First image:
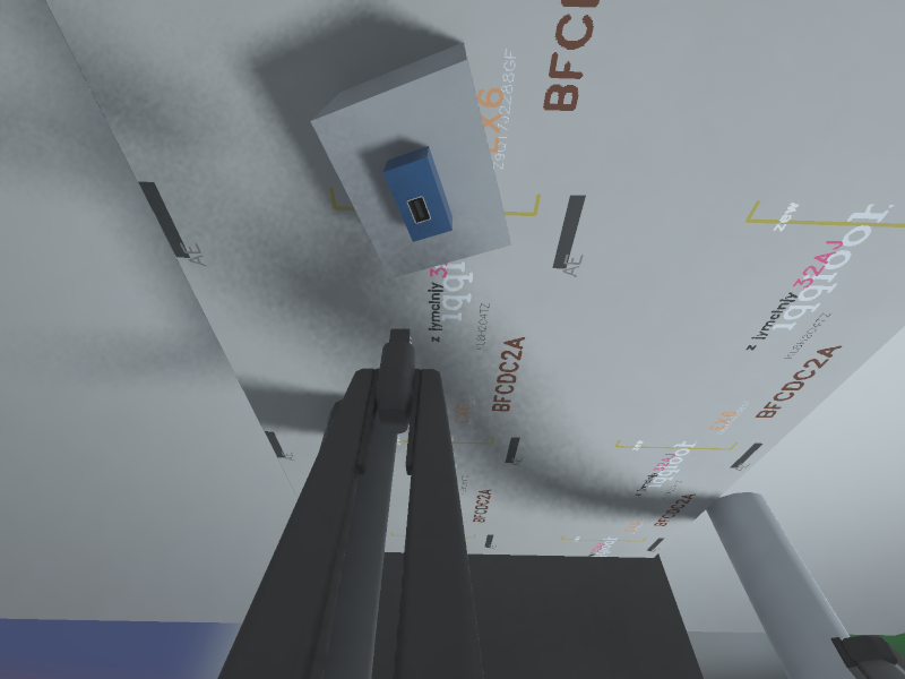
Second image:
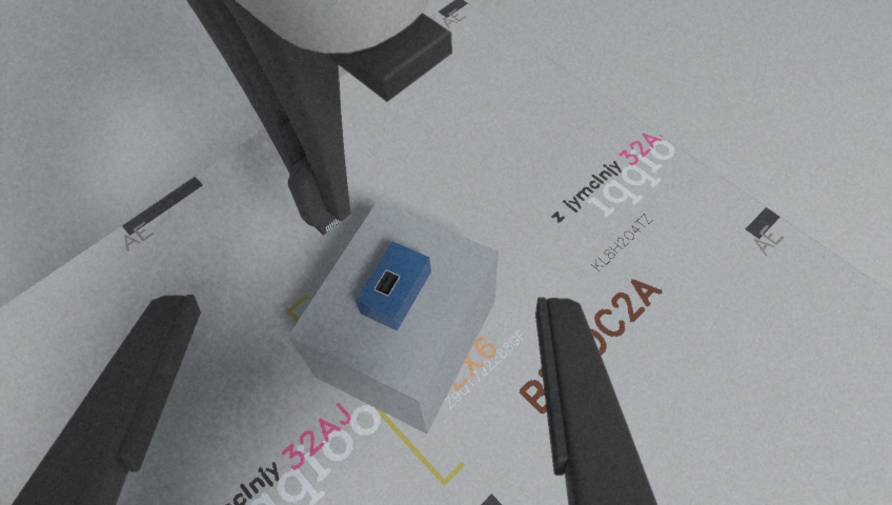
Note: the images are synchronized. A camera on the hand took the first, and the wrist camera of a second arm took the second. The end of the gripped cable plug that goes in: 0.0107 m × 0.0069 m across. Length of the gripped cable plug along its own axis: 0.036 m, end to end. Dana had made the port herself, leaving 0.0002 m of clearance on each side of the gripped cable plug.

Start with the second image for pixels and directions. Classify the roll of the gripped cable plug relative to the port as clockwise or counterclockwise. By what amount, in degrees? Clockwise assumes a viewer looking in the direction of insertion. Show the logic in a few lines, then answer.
Across its tip, its midline runs from (317, 230) to (339, 212)
Matched to the port, that would run from (320, 232) to (336, 210)
So it's rolled about 18° clockwise
Answer: 18° clockwise

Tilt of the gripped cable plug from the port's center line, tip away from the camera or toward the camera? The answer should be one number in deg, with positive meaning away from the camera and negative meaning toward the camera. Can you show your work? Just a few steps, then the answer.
Tip at (328, 221)
30 mm back along its center line: (312, 175)
If it were straight, that would be at (311, 173)
The difference has a component of 1.8 px toward the camera
At about 2.39 px/mm, that's 1.8 / 2.39 = 0.8 mm
Its tail end leans asin(0.8 / 30) = 2° that way, so its tip points away from the camera
Answer: 2

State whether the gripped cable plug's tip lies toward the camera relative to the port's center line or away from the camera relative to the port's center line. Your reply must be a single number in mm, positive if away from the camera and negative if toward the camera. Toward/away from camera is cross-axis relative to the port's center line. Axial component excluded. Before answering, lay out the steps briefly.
The second image: tip at (328, 221), port at (387, 282)
The first image: tip at (401, 339), port at (419, 210)
Let g be the gap along the axis, d the offset away from the second image's camera, and s the offset to the right in the second image
s ≈ -15.8 mm
In the second image it looks 27.7 mm out along the axis: 0.46 g + 0.89 d + 0.05 s = 27.7
In the first image it looks 45.1 mm out along the axis: 0.42 g - 0.25 d - 0.88 s = 45.1
Solving: g = 71.4 mm, d = -4.9 mm
Answer: -4.9

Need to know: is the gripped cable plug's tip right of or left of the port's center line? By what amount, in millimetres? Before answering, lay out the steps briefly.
Tip at (328, 221), port at (387, 282)
Gap along the axis ≈ 72.1 mm
Pushed straight in, it lands at (357, 302)
Its miss has a component of 33.7 px left
Scale that way ≈ 2.13 px/mm
Offset = 33.7 / 2.13 = 15.8 mm
Answer: 15.8 mm left
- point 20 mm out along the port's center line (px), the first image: (416, 230)
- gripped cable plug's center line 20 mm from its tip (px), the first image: (397, 381)
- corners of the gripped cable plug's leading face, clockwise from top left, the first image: (390, 328), (410, 328), (412, 350), (393, 350)
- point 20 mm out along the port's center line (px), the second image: (382, 263)
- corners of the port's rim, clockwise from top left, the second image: (386, 270), (399, 276), (388, 295), (374, 289)
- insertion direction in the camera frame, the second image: [0.03, 0.49, 0.87]
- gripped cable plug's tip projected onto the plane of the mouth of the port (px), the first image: (415, 241)
